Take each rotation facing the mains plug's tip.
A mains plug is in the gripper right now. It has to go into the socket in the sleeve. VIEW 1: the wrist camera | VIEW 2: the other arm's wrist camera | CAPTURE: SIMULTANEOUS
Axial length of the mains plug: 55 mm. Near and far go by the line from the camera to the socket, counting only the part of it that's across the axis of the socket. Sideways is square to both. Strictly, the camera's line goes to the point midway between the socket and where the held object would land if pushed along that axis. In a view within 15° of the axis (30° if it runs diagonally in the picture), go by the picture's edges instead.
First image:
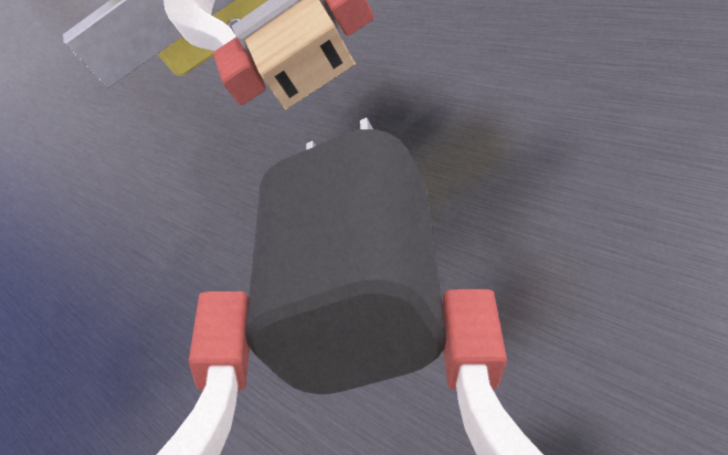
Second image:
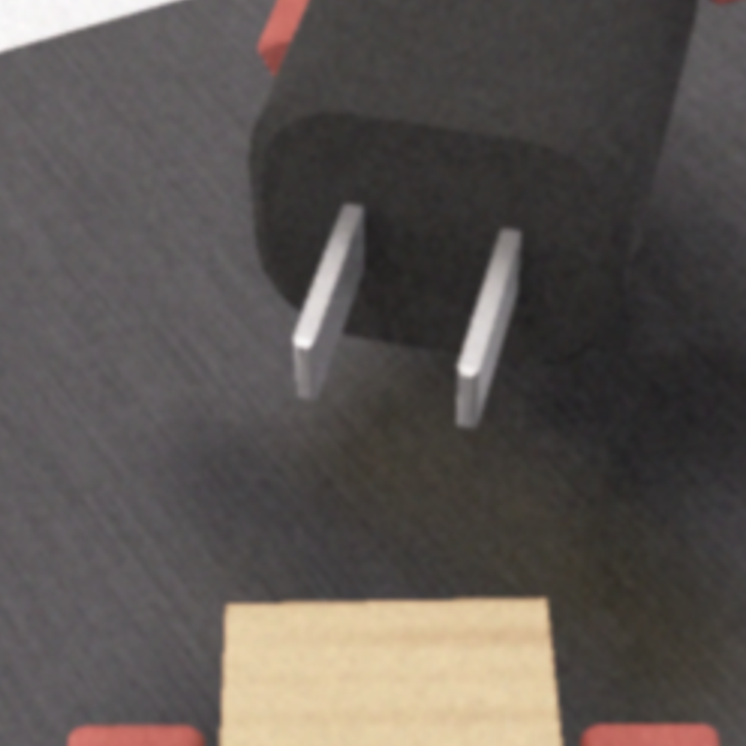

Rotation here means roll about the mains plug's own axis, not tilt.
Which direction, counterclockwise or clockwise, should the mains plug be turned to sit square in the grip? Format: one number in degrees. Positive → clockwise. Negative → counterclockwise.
-26
